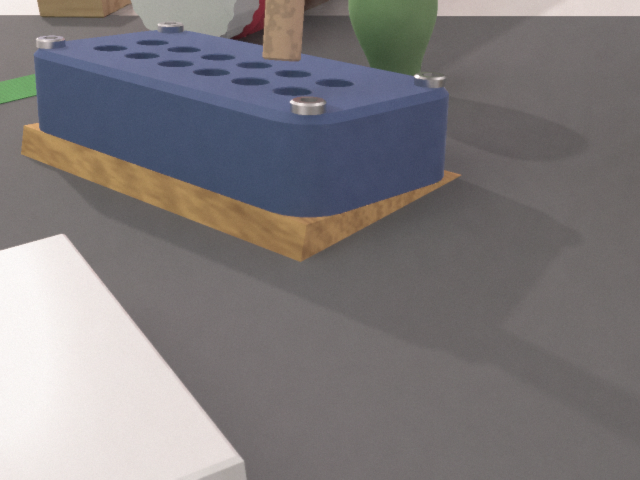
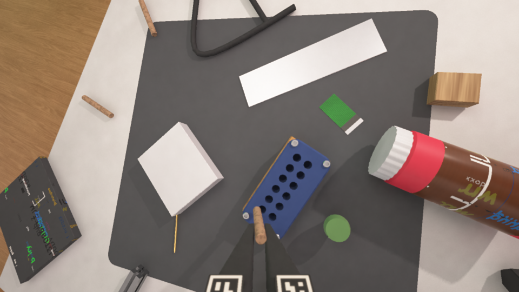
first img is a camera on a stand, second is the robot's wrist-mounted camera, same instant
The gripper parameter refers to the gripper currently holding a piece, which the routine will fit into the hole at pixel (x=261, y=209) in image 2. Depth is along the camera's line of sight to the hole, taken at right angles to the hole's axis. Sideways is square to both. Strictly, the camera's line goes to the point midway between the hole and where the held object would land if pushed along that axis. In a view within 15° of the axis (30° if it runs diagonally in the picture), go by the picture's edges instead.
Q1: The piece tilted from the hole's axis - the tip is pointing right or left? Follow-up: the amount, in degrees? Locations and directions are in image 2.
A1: 10° left

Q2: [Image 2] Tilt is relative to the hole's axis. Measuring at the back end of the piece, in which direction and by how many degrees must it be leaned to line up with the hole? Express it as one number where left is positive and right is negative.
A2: +10°
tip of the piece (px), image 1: (281, 60)
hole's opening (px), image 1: (292, 91)
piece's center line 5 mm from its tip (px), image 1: (283, 33)
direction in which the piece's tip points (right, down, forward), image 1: [-0.07, 0.98, 0.18]
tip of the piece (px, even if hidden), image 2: (256, 210)
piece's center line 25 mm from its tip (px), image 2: (258, 219)
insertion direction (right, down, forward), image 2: [0.12, 0.02, 0.99]
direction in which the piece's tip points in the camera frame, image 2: [-0.06, 0.00, 1.00]
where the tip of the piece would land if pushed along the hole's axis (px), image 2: (257, 208)
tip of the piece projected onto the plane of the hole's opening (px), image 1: (281, 95)
